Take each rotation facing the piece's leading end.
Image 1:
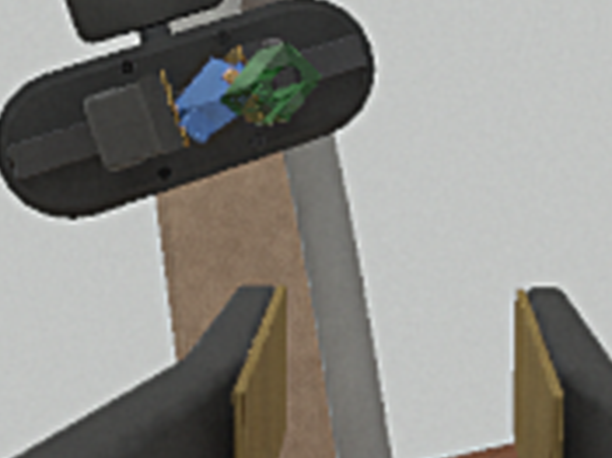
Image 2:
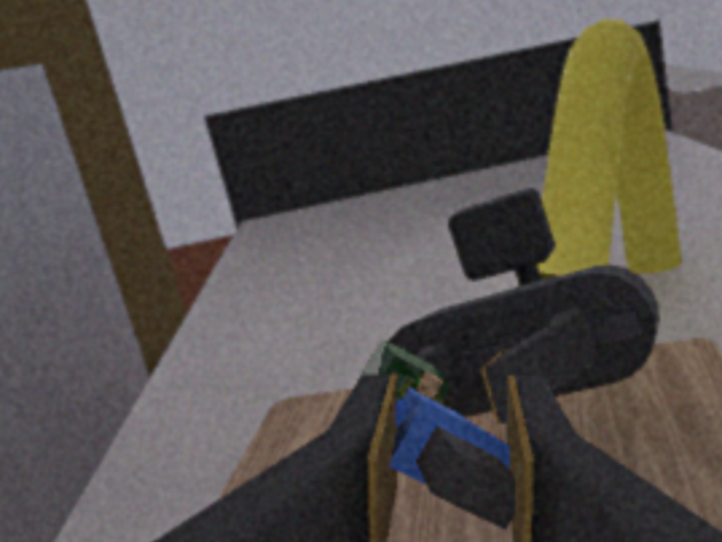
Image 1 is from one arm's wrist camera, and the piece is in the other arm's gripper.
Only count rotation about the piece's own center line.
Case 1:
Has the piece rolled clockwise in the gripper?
no
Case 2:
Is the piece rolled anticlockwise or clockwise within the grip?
anticlockwise
